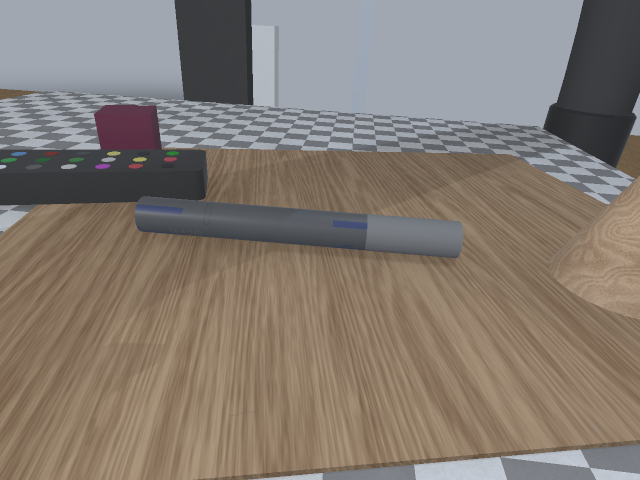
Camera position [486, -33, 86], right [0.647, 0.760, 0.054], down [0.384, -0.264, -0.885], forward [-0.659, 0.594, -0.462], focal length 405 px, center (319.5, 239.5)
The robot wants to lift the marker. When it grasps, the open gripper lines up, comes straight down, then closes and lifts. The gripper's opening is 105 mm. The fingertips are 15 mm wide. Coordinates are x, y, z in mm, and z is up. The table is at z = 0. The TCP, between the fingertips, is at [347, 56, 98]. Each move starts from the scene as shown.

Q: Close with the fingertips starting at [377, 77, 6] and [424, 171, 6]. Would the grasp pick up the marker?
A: No

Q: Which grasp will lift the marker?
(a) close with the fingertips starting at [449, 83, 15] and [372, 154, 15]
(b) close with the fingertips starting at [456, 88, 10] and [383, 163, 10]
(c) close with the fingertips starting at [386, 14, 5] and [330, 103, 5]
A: (c)

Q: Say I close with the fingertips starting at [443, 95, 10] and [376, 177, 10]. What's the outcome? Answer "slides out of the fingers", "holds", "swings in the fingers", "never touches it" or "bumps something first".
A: never touches it

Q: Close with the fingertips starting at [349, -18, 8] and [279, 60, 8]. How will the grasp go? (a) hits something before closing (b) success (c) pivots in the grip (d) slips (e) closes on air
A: a
